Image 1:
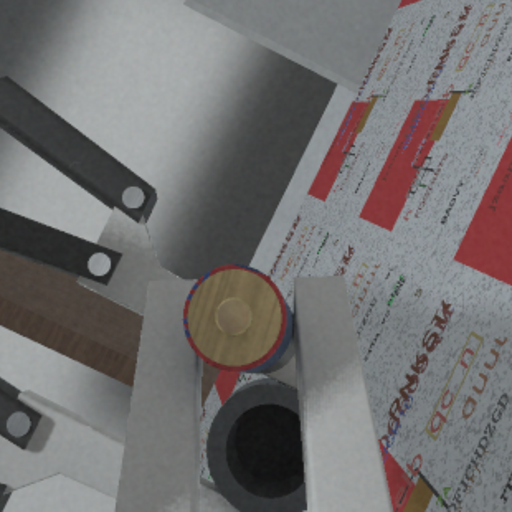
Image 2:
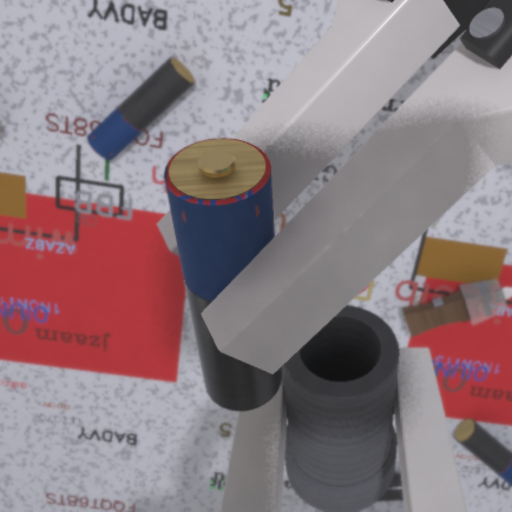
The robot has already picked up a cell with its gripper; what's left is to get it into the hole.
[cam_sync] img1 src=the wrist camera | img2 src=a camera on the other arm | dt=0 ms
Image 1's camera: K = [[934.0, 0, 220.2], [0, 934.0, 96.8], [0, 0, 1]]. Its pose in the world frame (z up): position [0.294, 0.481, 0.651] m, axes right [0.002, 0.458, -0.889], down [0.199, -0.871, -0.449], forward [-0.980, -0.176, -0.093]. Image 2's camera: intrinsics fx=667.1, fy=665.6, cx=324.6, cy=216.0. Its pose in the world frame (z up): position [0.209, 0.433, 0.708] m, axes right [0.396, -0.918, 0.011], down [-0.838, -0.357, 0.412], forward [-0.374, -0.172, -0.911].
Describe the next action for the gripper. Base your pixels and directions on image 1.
Swing the cell's rear end 2.7° right, pivoting on its tip. Move the cell 1.2 mm right and 20.6 mm down in the image. Then slide it straight in.
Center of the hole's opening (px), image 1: (269, 450)
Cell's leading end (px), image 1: (261, 334)
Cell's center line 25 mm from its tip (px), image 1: (249, 327)
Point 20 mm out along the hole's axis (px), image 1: (267, 457)
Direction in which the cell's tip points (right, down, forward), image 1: [0.11, 0.29, 0.95]
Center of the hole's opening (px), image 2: (340, 347)
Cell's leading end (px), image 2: (243, 378)
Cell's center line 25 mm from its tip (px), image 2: (232, 289)
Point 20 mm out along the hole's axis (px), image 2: (340, 278)
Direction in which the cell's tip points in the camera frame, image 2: [-0.01, 0.73, 0.68]
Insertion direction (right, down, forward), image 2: [0.02, 0.76, 0.65]
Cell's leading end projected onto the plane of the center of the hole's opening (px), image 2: (245, 390)
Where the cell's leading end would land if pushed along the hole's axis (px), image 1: (261, 335)
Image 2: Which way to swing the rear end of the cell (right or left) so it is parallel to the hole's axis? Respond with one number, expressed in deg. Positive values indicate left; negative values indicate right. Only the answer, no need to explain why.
1.4
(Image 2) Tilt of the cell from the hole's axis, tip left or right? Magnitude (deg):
1.4° left
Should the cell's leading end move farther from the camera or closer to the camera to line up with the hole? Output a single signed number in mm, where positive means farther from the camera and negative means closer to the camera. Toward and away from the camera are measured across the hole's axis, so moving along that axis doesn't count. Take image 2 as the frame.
8.2
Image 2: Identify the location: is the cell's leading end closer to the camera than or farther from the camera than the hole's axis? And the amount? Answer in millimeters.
8.2 mm closer
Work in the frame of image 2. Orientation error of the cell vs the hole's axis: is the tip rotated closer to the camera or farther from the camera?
Farther
